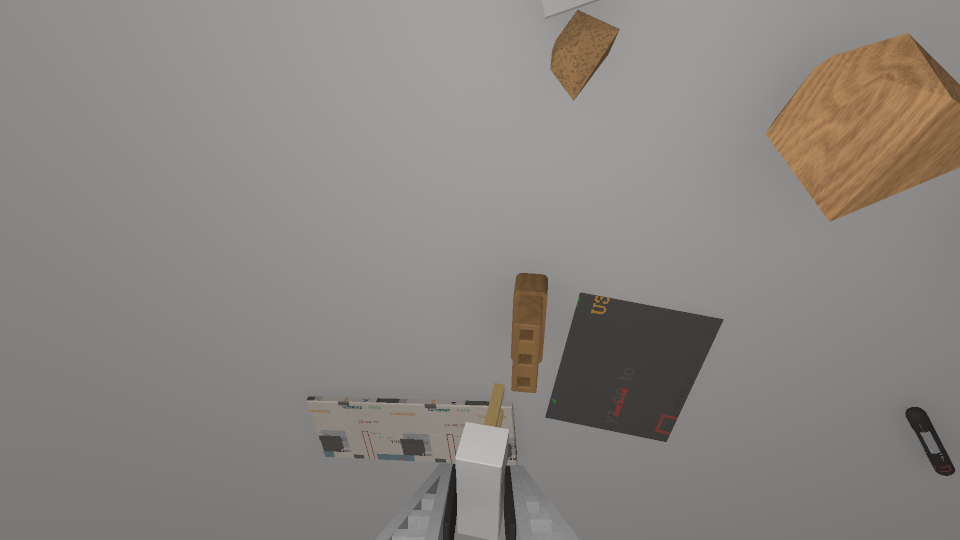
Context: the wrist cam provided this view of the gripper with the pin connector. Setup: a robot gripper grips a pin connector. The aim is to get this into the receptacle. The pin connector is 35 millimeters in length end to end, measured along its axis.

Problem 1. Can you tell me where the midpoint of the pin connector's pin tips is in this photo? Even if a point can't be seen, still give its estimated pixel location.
(498, 412)
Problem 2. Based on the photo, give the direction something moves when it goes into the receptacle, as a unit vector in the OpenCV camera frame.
[0.14, -0.47, 0.87]
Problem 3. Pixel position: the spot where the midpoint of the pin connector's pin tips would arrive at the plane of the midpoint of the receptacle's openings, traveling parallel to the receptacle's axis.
(506, 357)
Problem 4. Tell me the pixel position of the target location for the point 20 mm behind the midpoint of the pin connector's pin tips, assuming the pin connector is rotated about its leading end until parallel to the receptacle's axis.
(491, 457)
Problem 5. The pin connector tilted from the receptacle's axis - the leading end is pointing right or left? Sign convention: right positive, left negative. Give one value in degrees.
4
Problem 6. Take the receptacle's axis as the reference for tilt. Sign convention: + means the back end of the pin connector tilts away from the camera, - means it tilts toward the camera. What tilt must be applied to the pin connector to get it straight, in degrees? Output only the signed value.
-4
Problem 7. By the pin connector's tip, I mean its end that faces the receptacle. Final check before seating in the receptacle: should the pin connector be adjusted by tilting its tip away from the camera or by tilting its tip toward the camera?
It should be adjusted by tilting its tip 4° away from the camera.
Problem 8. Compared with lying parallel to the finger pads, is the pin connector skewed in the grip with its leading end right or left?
Right
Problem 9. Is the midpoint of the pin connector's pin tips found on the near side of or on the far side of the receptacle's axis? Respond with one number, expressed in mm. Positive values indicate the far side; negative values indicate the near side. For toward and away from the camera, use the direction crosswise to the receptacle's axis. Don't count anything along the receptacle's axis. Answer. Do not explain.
-0.1
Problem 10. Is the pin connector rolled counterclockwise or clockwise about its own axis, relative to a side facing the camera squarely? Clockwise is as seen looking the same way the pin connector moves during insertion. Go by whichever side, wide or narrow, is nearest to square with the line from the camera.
Counterclockwise
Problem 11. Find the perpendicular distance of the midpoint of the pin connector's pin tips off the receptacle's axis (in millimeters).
8.0
